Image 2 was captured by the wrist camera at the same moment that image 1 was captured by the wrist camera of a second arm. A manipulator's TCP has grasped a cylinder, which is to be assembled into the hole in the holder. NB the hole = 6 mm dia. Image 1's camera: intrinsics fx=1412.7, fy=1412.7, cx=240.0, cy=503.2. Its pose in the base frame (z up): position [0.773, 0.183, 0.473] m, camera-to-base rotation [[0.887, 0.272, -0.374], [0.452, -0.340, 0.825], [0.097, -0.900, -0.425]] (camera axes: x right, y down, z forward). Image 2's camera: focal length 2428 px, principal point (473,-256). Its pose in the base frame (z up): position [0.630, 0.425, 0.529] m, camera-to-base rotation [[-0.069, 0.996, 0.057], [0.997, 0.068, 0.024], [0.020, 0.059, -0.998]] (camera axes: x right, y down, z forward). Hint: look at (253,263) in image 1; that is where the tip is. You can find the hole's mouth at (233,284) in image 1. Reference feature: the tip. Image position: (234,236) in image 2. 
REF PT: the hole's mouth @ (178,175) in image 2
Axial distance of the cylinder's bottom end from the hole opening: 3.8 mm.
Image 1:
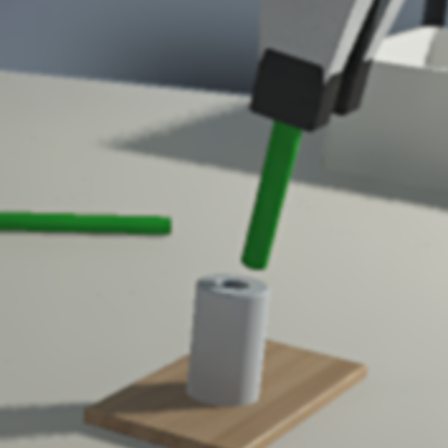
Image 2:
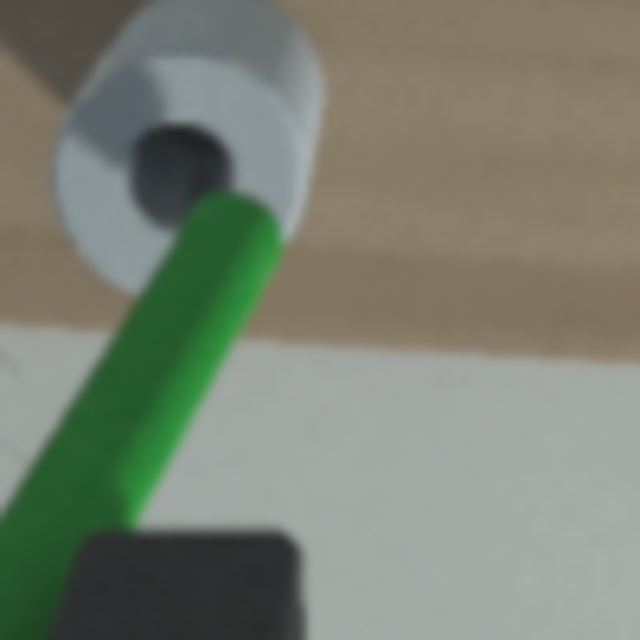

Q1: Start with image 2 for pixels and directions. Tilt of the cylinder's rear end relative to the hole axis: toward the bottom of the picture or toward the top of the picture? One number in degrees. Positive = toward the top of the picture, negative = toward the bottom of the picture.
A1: -12

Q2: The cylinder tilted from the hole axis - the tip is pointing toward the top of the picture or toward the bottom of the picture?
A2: up

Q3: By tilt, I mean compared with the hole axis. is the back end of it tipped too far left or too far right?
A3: left

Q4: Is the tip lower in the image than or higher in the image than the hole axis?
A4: lower

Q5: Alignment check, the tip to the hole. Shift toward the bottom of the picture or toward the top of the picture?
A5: up

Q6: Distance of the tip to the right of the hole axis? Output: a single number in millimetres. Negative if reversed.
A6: 3
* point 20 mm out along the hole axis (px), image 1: (243,177)
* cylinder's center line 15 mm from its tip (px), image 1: (271,192)
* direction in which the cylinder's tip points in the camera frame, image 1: [-0.21, 0.74, 0.64]
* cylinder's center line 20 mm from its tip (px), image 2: (117,437)
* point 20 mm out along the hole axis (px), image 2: (134,277)
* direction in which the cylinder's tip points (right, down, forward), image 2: [0.17, -0.26, 0.95]
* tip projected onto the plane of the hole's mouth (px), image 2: (240,218)
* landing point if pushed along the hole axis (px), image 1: (251,282)
